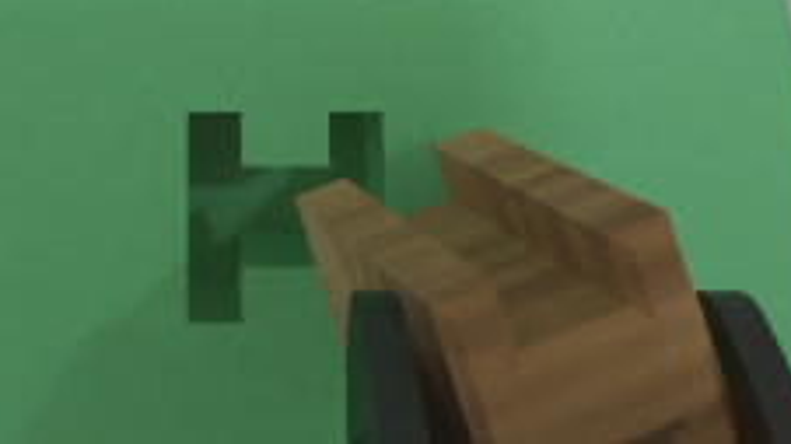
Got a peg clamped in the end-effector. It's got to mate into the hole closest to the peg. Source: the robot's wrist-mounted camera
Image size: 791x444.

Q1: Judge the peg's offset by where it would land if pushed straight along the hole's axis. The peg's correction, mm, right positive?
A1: -8.1 mm

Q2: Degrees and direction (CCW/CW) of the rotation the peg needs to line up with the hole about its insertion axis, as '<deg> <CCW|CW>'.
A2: 17.8 CW

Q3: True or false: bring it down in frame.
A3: False

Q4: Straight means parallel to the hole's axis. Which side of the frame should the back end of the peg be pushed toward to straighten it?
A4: Left
